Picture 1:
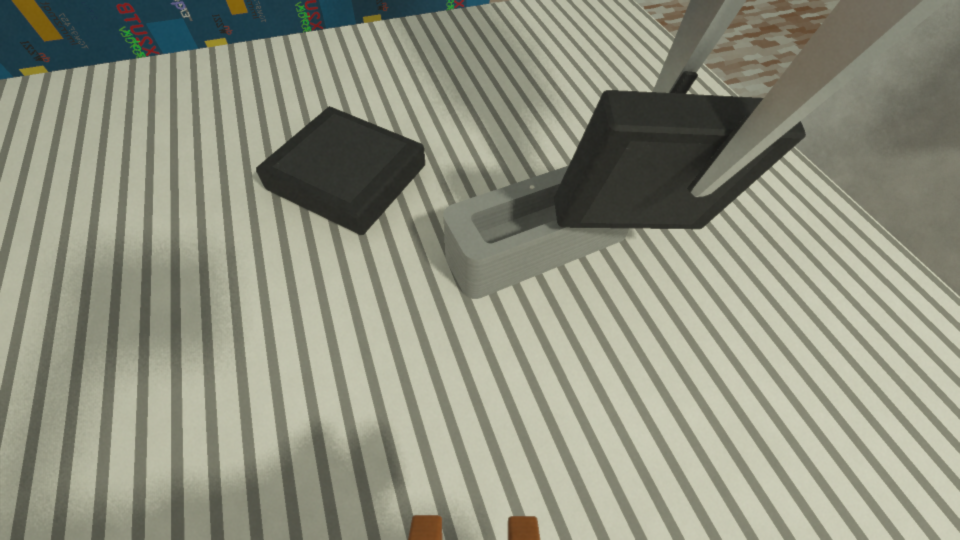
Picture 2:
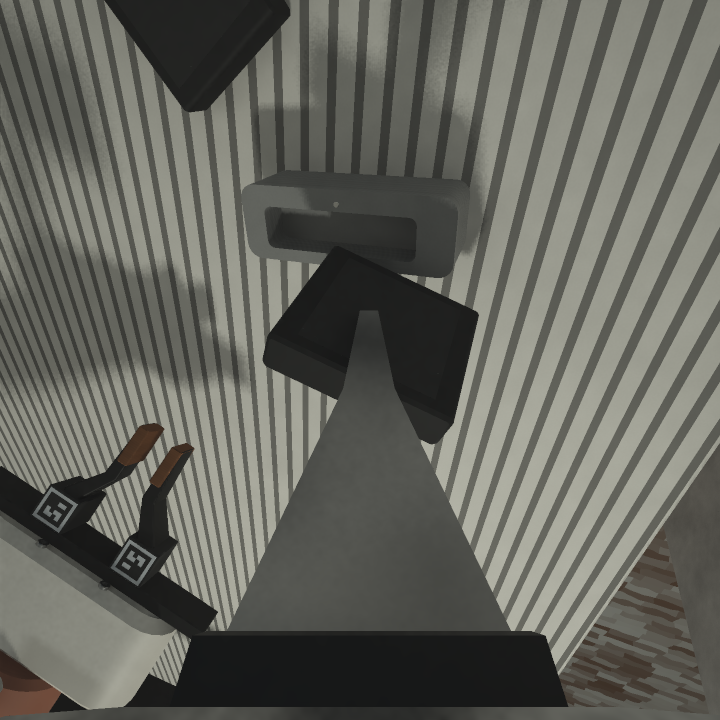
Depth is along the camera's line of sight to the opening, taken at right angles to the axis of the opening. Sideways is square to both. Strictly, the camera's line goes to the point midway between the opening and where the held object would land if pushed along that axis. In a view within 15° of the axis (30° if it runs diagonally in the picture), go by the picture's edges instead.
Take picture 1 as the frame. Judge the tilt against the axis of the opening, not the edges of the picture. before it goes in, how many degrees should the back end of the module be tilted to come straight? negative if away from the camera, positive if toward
-7°

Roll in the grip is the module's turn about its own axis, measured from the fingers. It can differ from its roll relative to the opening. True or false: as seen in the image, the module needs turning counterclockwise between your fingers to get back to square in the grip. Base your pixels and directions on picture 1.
True

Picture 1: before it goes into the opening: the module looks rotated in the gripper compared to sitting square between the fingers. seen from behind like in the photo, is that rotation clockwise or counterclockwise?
clockwise

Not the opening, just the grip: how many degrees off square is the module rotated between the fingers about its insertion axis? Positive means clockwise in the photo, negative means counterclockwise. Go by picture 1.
22°

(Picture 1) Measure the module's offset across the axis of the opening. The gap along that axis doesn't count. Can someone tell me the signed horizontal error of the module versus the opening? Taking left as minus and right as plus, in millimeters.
+33 mm

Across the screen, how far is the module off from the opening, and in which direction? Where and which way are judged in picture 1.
33 mm to the right

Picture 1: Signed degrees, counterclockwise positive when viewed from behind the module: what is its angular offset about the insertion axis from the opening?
-22

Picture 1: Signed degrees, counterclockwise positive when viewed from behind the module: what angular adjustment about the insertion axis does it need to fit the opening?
+22

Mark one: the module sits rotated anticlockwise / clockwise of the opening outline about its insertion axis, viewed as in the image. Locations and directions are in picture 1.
clockwise

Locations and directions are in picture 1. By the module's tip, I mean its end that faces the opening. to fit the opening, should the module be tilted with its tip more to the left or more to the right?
right
